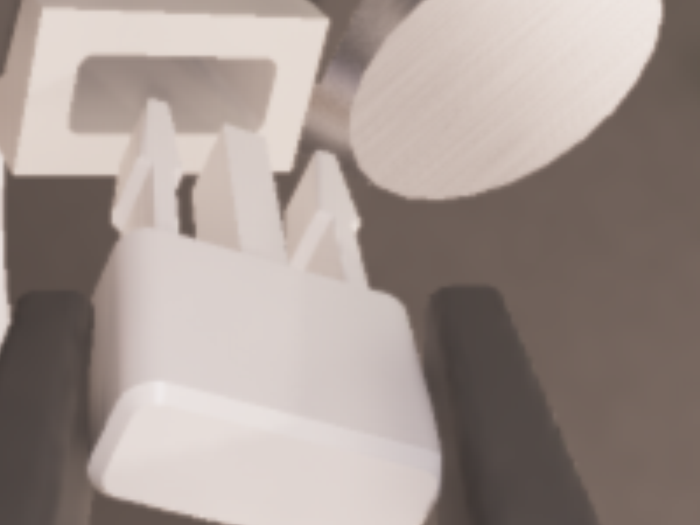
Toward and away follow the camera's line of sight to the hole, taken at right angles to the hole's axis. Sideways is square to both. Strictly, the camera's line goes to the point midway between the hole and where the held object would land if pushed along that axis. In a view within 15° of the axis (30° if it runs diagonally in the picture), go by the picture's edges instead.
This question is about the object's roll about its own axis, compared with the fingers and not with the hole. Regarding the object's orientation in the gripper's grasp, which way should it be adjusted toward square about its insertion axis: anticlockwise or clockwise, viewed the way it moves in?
Anticlockwise
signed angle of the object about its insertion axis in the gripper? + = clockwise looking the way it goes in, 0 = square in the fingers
+23°
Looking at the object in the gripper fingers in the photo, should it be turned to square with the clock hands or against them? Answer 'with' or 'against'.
against
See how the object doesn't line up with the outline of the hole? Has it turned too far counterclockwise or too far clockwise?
clockwise
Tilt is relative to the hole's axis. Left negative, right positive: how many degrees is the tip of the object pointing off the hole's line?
17°
